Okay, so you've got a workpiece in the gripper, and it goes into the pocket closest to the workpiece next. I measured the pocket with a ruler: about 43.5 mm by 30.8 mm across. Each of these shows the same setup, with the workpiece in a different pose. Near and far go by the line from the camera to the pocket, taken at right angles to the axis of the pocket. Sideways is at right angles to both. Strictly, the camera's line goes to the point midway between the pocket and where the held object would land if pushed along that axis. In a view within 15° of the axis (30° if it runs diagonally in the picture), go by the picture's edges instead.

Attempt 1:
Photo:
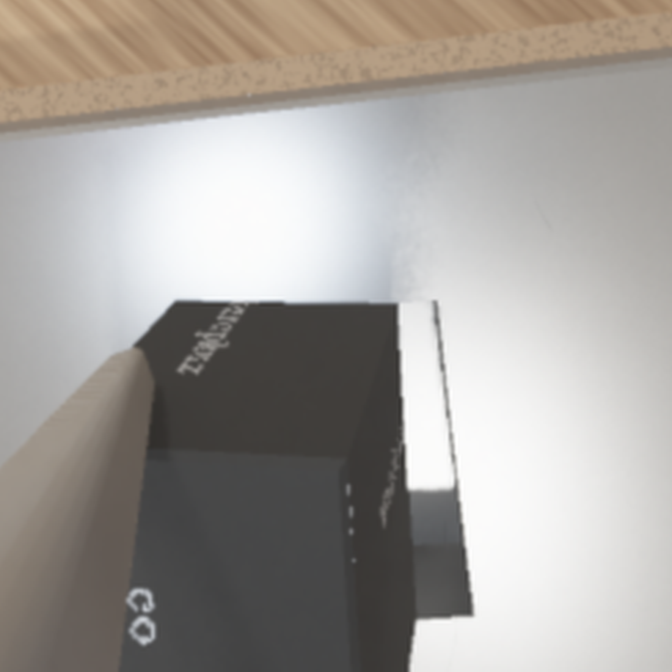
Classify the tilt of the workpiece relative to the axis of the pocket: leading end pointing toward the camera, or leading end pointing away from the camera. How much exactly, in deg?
Toward, 5 degrees
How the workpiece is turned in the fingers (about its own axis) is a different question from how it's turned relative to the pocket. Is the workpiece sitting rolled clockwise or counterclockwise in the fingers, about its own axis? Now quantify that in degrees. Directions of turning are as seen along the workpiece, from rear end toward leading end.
Clockwise, 17 degrees
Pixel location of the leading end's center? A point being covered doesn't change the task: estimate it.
[295, 455]
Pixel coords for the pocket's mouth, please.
[344, 467]

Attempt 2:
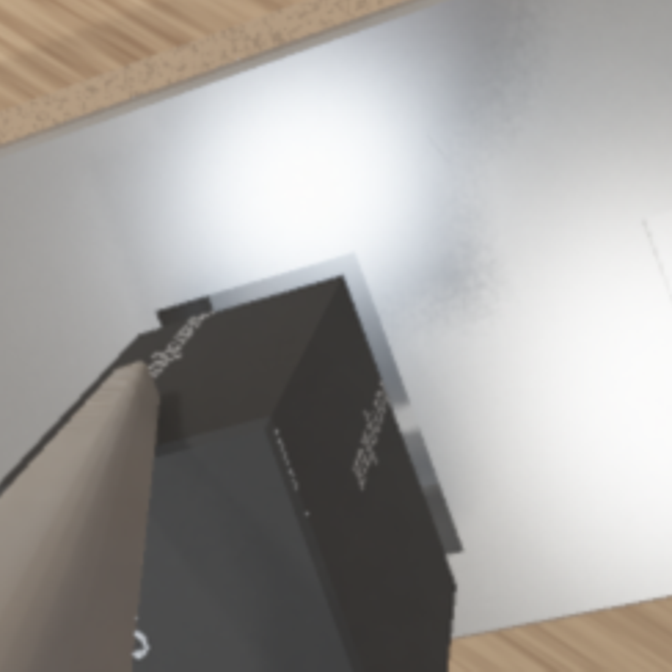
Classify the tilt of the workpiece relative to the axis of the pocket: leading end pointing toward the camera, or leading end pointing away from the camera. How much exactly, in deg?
0 degrees
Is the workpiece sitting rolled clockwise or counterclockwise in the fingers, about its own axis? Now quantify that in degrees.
0 degrees
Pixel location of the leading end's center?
[294, 453]
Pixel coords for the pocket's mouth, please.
[305, 428]

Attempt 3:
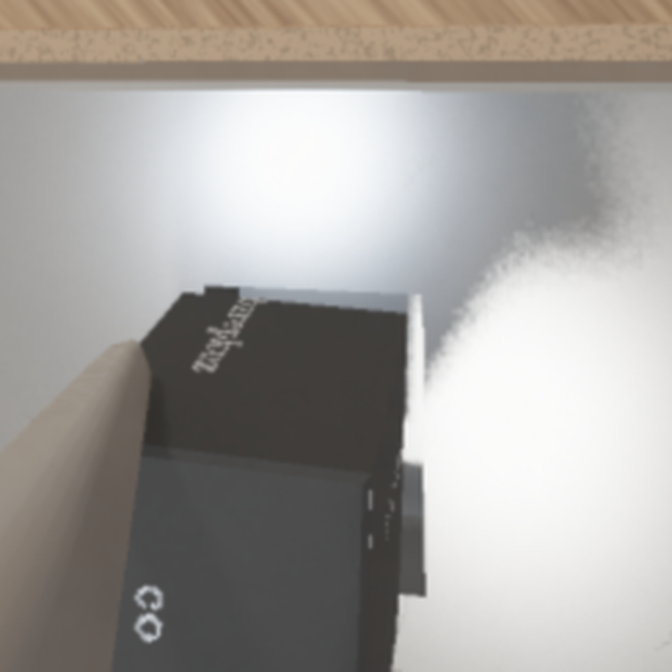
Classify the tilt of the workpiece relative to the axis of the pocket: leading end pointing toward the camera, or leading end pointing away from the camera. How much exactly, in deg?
0 degrees
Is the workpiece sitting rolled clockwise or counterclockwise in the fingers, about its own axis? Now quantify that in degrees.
Clockwise, 22 degrees
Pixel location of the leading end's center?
[290, 455]
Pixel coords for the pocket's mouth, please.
[314, 439]

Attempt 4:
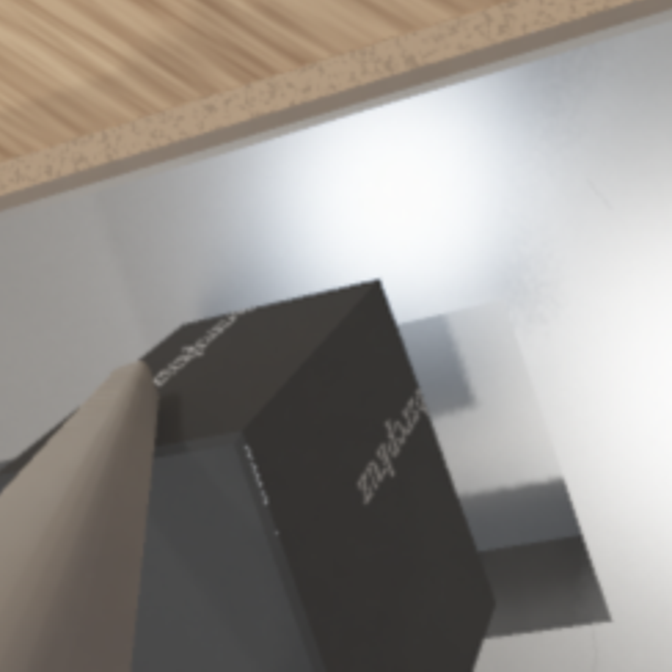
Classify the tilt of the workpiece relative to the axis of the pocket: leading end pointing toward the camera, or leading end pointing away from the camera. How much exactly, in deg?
Toward, 3 degrees
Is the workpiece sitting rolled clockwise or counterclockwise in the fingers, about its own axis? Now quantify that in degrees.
0 degrees
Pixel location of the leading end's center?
[334, 454]
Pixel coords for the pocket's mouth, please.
[442, 481]

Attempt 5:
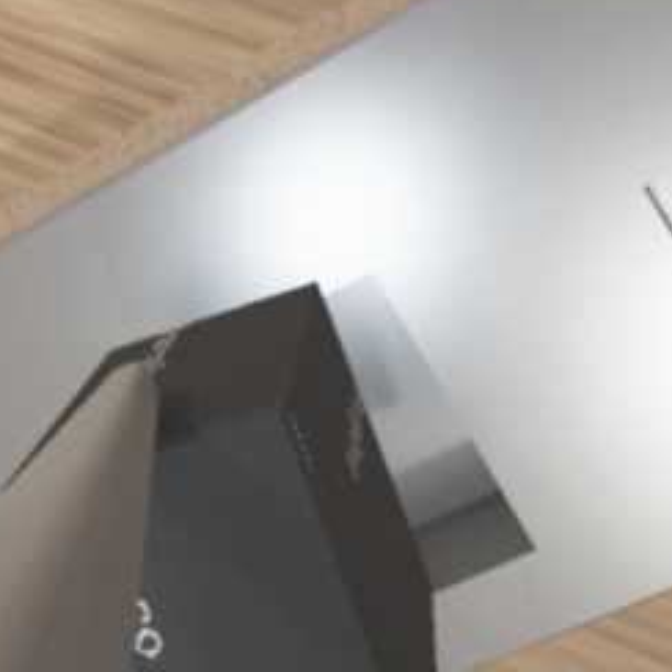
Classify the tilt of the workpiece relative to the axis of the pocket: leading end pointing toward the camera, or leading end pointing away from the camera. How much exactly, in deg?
Away, 5 degrees
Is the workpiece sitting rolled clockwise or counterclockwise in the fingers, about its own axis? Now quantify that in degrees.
Counterclockwise, 1 degree
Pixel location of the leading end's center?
[269, 462]
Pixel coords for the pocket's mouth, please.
[358, 454]

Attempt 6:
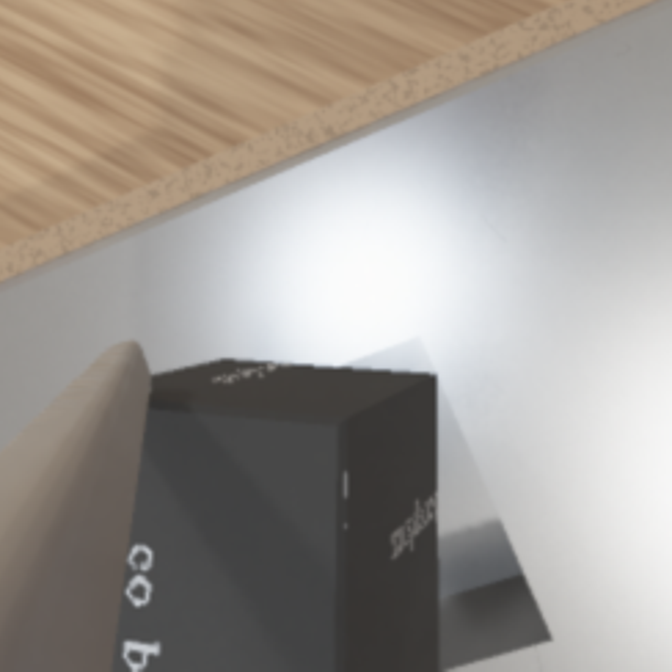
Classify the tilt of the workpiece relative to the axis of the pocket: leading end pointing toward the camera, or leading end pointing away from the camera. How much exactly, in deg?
Away, 9 degrees
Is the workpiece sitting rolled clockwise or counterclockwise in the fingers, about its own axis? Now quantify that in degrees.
Clockwise, 17 degrees
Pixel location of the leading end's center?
[326, 534]
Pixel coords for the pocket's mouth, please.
[383, 518]

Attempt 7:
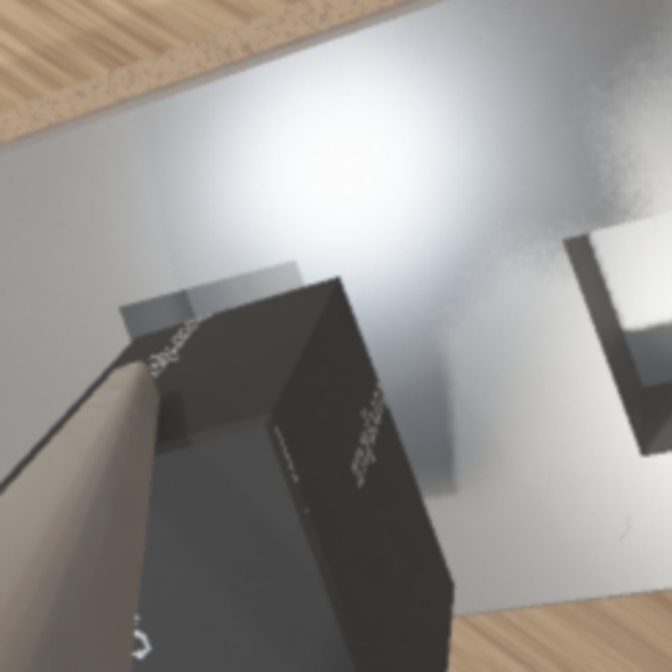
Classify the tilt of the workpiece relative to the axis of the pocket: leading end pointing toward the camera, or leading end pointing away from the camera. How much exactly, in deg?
Away, 6 degrees
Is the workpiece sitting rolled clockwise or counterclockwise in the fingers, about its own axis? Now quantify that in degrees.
0 degrees
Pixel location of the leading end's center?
[292, 455]
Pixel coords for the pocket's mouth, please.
[253, 421]

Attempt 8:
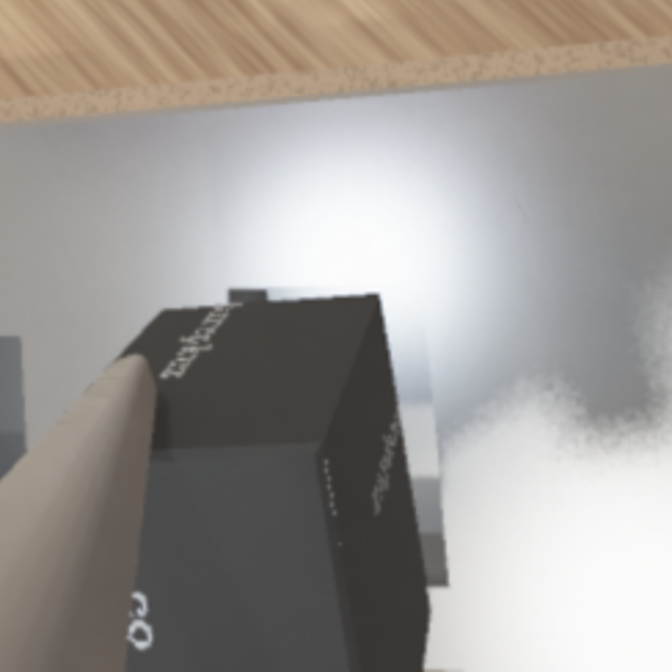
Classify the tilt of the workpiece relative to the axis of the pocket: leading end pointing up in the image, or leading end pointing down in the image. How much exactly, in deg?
Up, 10 degrees
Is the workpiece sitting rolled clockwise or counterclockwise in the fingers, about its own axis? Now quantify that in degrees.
Clockwise, 11 degrees
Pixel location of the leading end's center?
[295, 454]
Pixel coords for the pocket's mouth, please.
[333, 432]
